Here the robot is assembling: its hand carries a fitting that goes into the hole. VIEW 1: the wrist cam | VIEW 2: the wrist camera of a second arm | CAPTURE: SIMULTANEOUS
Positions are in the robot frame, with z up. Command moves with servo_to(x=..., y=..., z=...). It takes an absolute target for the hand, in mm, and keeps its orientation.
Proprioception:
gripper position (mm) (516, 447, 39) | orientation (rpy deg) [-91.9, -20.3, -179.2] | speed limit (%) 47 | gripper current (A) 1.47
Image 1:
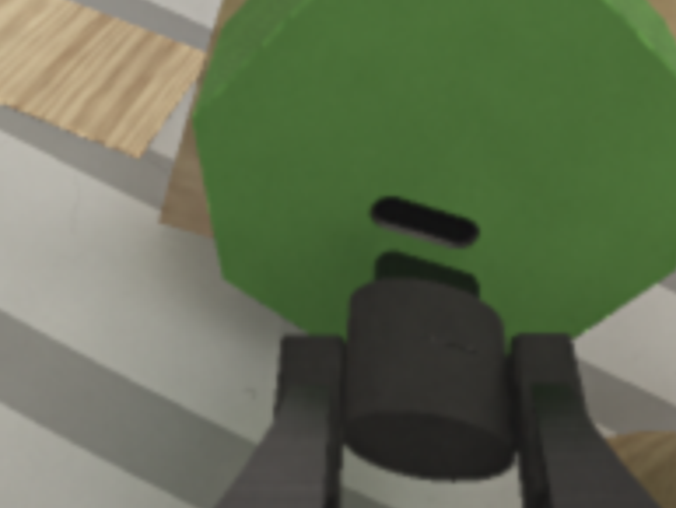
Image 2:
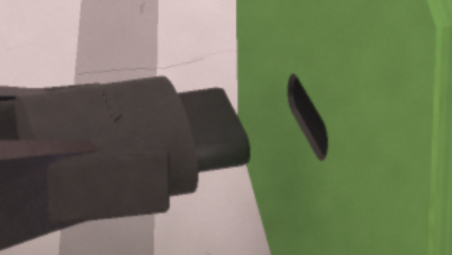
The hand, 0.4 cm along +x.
servo_to(x=520, y=447, z=39)

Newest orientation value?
[-91.9, -20.3, -179.2]
